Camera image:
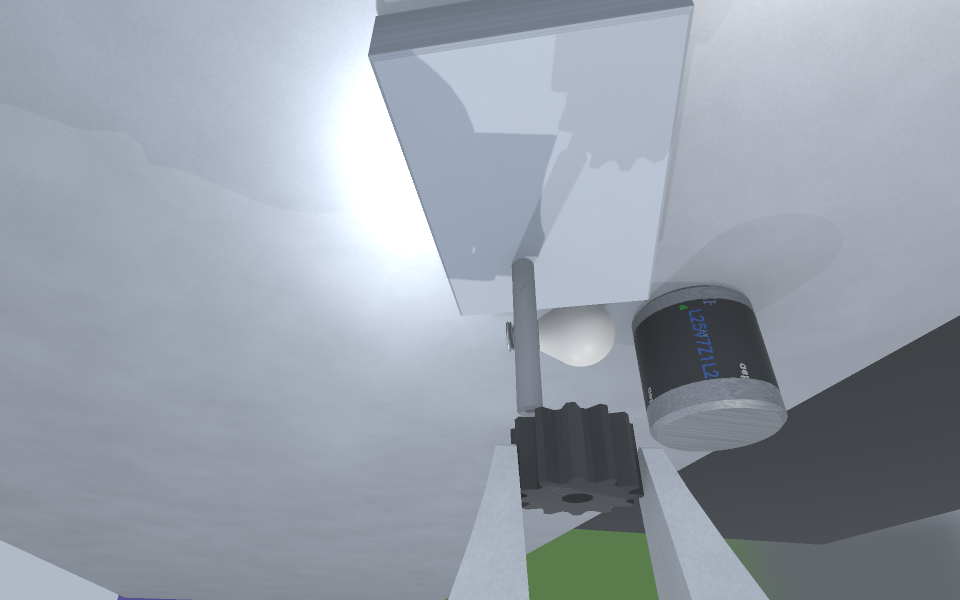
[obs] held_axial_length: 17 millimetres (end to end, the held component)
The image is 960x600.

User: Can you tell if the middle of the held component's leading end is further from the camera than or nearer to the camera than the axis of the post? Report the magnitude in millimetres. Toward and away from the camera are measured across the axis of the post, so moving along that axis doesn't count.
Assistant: nearer, 3.7 mm
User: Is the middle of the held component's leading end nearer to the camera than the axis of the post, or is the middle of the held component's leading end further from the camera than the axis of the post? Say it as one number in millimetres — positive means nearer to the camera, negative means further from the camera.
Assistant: 3.7
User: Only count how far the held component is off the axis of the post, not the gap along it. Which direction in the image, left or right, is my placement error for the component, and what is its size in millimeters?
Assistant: Right, 9.7 mm
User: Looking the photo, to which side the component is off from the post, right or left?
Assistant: Right
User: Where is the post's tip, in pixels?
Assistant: [530, 413]
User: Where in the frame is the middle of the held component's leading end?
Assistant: [570, 427]
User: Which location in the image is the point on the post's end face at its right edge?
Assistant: [540, 413]
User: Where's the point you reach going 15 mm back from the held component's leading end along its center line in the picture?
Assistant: [576, 491]
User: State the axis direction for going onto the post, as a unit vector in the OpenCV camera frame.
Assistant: [0.00, -0.83, 0.56]
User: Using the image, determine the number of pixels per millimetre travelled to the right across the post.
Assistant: 4.0
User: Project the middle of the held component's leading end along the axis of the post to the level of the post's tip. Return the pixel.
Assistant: [568, 405]
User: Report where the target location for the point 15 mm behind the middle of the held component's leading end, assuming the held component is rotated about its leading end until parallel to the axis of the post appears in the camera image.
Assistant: [576, 491]
